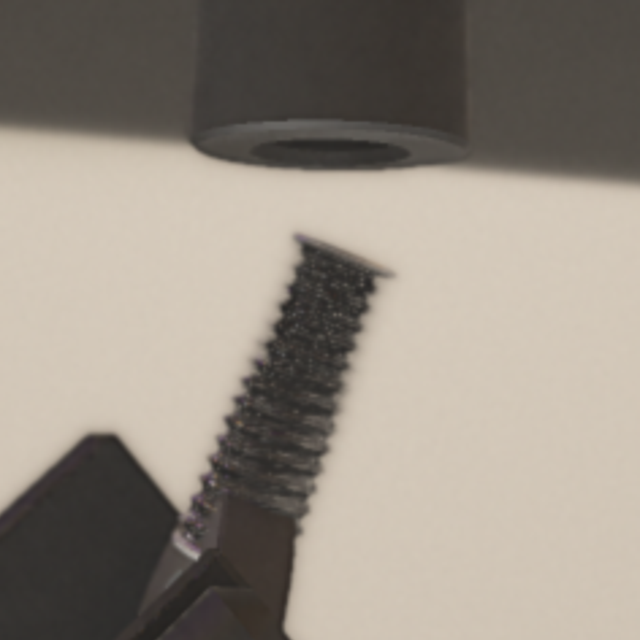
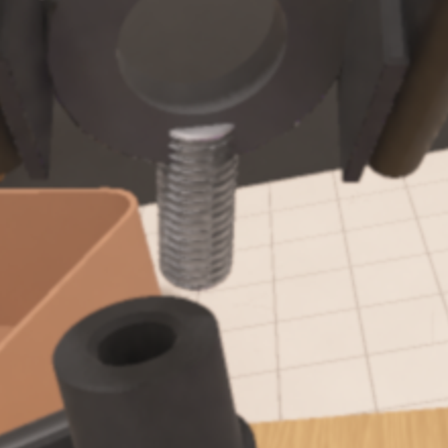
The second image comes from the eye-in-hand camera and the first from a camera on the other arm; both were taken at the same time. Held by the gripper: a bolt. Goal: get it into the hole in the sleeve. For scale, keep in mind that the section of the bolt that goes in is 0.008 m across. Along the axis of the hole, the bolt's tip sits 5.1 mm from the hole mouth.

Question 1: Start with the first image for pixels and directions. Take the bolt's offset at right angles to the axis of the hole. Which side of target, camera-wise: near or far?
Far.
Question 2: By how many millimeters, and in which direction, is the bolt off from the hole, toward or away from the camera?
8.2 mm away from the camera
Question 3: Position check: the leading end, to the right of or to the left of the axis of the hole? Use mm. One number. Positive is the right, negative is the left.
+1.1
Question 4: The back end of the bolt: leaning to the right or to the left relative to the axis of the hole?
Left
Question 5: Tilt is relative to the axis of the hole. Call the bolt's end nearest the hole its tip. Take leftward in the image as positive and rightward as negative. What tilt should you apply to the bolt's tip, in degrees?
20°
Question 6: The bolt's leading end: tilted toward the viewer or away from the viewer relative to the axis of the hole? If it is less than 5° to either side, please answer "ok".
ok
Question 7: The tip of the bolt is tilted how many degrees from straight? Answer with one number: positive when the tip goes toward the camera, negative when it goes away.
+4°
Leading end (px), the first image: (345, 250)
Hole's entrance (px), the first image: (329, 152)
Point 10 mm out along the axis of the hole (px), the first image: (326, 320)
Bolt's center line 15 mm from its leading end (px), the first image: (260, 477)
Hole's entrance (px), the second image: (134, 337)
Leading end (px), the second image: (195, 265)
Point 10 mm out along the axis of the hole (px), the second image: (114, 252)
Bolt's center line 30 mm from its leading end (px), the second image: (198, 23)
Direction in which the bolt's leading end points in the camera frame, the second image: [-0.02, 0.78, 0.63]
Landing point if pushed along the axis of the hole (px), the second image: (204, 307)
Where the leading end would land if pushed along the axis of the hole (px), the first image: (346, 173)
